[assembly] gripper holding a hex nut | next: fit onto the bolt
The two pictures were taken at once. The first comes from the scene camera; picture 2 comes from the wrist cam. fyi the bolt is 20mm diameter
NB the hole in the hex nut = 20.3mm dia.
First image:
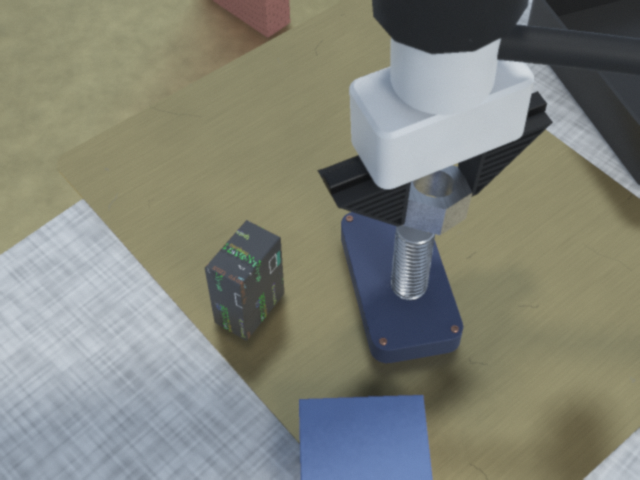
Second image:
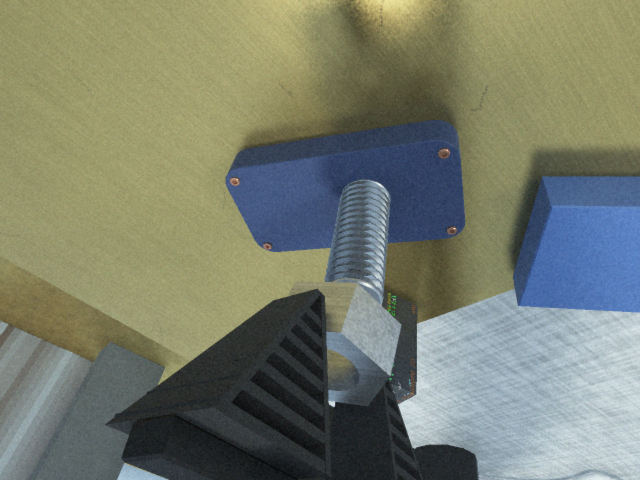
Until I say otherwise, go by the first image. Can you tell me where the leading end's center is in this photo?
(428, 209)

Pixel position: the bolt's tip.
(416, 227)

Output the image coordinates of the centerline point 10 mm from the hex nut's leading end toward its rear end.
(431, 193)

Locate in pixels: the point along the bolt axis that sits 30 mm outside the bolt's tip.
(420, 188)

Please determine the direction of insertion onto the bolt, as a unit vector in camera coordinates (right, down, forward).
[0.01, 0.60, 0.80]

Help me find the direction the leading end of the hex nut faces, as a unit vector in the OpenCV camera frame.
[-0.07, 0.71, 0.70]

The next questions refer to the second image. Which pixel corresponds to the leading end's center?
(339, 320)

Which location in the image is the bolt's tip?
(352, 300)

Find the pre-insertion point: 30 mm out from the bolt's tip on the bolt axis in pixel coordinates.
(340, 388)

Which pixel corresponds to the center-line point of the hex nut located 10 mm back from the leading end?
(329, 347)

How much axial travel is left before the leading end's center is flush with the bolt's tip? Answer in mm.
11.5 mm

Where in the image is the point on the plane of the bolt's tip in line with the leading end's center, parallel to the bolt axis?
(344, 289)

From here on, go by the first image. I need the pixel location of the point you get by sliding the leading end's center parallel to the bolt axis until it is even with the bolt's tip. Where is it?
(426, 223)

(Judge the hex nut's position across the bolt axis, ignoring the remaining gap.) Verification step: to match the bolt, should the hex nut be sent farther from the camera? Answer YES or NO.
NO

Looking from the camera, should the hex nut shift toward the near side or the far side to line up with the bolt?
Near side

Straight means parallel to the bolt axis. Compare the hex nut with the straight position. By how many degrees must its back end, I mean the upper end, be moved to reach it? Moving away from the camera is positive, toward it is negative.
-9°

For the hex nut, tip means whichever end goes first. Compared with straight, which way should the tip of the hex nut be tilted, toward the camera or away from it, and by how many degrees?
Away from the camera, 9°

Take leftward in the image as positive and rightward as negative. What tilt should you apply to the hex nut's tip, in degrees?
-3°

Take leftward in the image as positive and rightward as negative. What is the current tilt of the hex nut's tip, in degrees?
3°

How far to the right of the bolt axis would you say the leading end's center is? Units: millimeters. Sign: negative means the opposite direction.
4.9

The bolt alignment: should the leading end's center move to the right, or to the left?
Left
